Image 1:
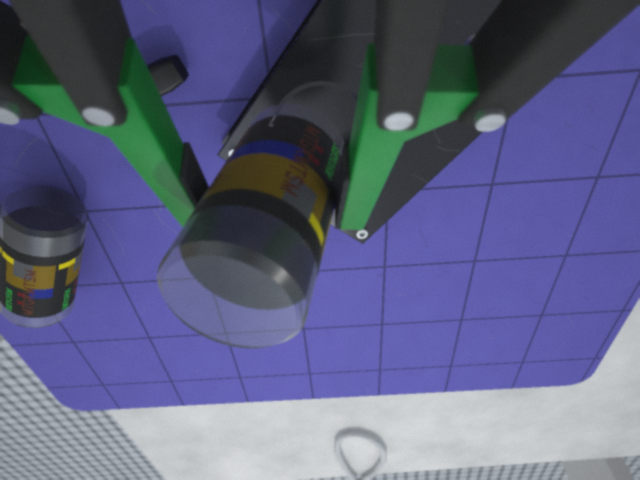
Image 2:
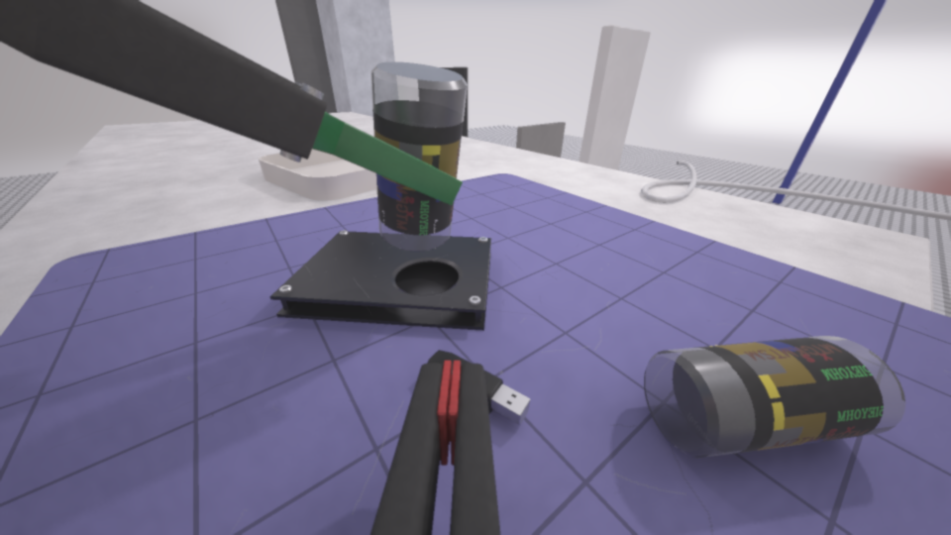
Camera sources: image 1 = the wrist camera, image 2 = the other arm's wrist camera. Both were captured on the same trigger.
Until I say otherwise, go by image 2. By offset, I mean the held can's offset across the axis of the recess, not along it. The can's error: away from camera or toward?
Toward the camera.
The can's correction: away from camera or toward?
Away from the camera.
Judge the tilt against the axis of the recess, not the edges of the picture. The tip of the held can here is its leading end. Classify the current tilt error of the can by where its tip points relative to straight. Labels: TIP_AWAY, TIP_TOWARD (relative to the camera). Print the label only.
TIP_AWAY
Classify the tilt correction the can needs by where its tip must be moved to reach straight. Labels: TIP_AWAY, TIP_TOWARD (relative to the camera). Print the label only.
TIP_TOWARD
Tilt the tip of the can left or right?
Right
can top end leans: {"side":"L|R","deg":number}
{"side":"R","deg":6}
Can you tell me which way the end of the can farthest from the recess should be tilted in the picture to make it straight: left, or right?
Left
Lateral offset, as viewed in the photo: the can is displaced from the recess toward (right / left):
Left
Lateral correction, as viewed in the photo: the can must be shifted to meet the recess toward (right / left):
Right
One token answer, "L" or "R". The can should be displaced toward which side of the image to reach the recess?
R
